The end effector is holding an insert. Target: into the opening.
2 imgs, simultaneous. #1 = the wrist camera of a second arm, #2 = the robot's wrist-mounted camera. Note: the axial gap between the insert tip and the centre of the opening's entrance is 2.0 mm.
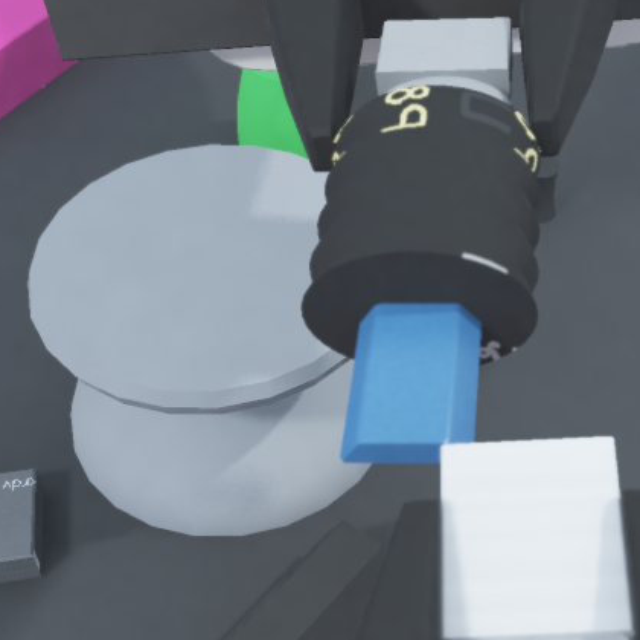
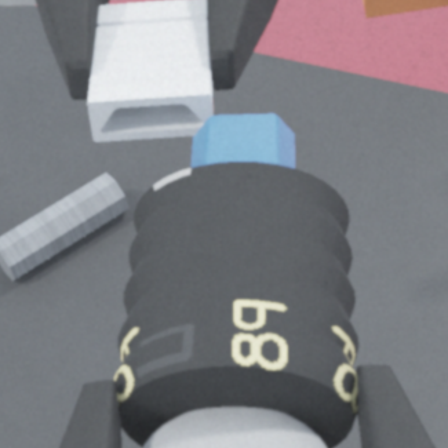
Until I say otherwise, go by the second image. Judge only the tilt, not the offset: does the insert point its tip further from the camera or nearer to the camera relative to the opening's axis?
Nearer
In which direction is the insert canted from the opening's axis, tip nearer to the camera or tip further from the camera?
Nearer
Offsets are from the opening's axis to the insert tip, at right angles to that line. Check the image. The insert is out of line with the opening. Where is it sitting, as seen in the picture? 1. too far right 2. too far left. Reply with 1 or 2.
1
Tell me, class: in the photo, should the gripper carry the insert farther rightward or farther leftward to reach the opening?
It should carry it farther leftward.
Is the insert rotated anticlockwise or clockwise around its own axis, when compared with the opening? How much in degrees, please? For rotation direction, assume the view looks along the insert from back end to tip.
0.0°
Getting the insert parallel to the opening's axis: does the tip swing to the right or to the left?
Left
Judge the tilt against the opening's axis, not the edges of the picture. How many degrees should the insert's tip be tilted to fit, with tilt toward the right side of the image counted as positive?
-3.4°
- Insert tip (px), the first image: [404, 453]
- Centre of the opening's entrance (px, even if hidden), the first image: [527, 459]
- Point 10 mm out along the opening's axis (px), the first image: [523, 382]
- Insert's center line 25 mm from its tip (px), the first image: [422, 284]
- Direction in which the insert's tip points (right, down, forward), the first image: [-0.05, 0.75, -0.66]
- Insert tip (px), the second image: [243, 124]
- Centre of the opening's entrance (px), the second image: [151, 118]
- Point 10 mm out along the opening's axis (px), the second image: [149, 159]
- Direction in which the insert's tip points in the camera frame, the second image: [0.06, -0.71, 0.70]
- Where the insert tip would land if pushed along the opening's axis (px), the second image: [242, 116]
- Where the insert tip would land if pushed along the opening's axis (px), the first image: [403, 469]
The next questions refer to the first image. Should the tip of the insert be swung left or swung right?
It should be swung right.
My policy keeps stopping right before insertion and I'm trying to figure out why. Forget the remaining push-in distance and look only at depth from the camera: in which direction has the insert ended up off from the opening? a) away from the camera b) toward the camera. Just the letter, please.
a
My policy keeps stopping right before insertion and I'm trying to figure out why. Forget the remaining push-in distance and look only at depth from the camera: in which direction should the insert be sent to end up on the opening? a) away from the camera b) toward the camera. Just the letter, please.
b
